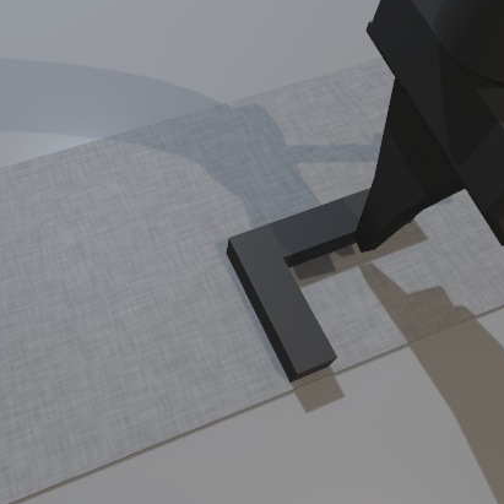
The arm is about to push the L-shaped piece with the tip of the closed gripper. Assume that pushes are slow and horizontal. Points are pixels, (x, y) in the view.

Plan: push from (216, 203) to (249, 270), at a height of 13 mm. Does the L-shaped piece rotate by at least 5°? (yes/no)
yes

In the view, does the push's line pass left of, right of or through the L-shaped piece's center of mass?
Left of it

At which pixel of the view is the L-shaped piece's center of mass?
(311, 258)
